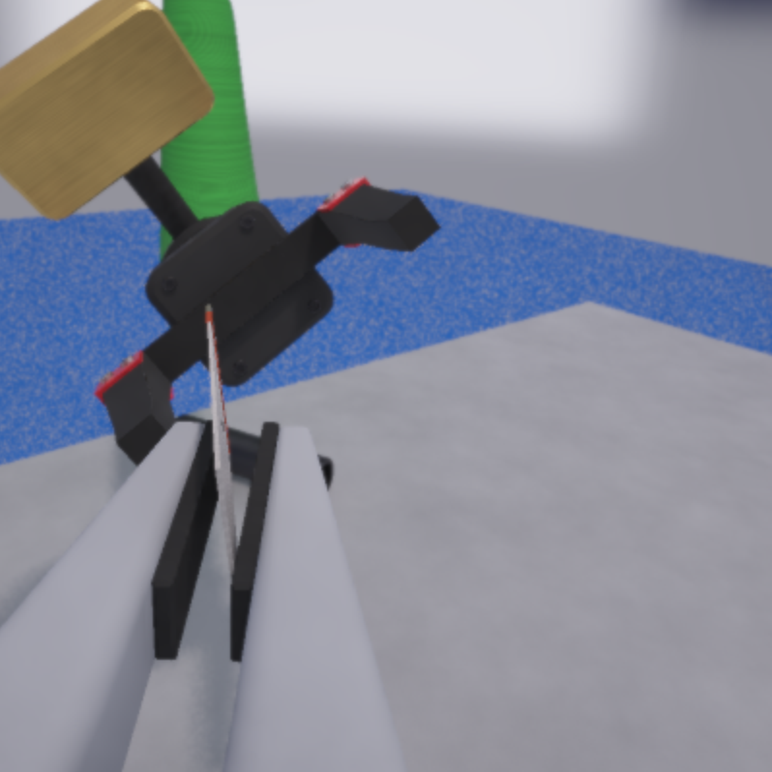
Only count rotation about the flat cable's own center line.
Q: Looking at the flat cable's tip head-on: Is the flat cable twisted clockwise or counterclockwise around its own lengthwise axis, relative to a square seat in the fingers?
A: Clockwise
